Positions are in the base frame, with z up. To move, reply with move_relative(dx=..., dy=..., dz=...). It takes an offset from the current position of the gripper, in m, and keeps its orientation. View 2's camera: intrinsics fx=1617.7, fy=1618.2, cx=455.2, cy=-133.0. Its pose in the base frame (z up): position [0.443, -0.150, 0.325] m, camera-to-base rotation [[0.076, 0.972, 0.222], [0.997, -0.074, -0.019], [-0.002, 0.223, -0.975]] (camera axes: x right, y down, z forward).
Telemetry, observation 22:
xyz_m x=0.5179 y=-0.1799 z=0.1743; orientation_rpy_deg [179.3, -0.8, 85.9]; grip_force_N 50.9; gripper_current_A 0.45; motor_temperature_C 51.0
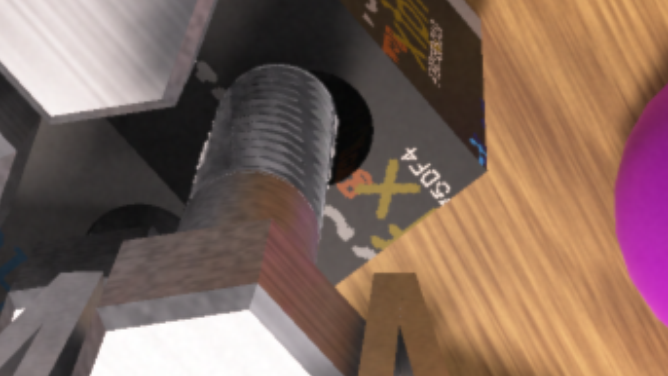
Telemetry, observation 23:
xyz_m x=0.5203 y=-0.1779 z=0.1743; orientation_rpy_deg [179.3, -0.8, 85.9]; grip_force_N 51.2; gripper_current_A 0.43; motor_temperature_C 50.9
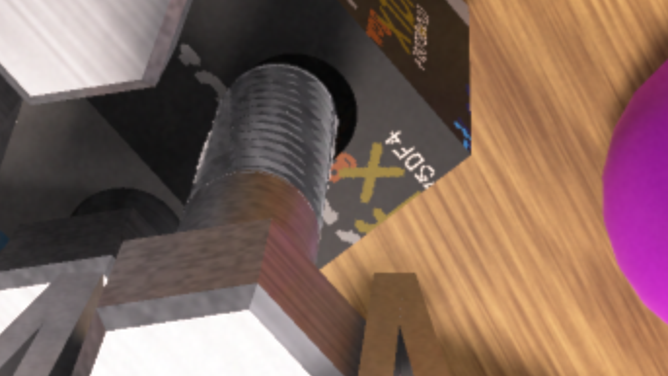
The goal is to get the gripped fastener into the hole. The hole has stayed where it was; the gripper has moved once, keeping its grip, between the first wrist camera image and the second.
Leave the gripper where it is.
move_relative(dx=0.0000, dy=0.0000, dz=0.0000)
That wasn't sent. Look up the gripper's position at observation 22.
x=0.5179 y=-0.1799 z=0.1743
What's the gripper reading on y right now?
-0.1779
